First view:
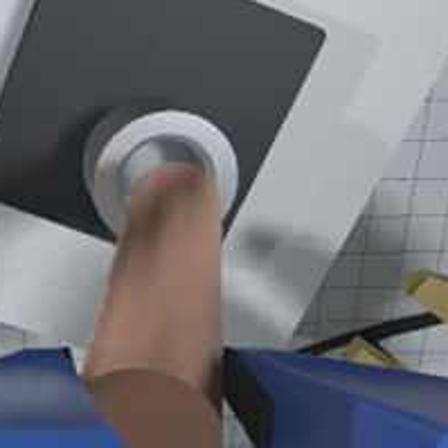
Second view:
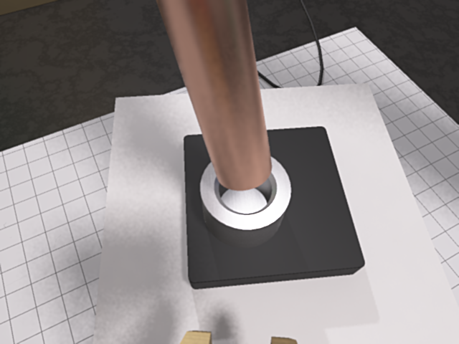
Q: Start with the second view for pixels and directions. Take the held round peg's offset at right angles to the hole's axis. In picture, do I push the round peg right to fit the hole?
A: Yes

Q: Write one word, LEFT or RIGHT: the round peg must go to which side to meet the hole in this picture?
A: RIGHT

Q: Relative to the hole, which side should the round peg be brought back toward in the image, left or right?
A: Right

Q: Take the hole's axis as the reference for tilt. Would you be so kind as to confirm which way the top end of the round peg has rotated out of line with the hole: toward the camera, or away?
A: Away

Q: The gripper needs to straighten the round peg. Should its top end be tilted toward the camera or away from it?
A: toward

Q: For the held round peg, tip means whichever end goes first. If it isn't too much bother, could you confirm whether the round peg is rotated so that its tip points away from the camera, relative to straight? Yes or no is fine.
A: No

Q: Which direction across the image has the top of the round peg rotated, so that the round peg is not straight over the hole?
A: Left
